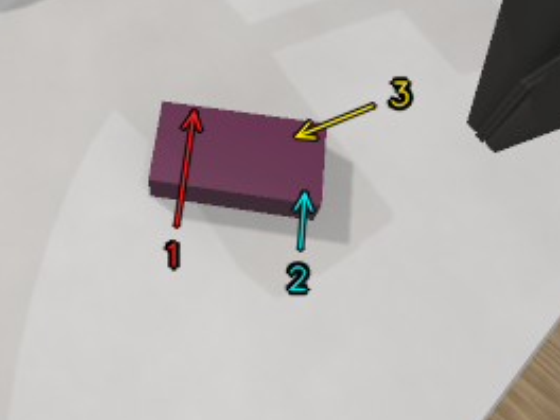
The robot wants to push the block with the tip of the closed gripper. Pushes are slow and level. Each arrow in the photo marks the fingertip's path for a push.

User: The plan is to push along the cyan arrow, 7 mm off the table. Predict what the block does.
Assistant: It slides, and turns counterclockwise by about 20° (seen from above).
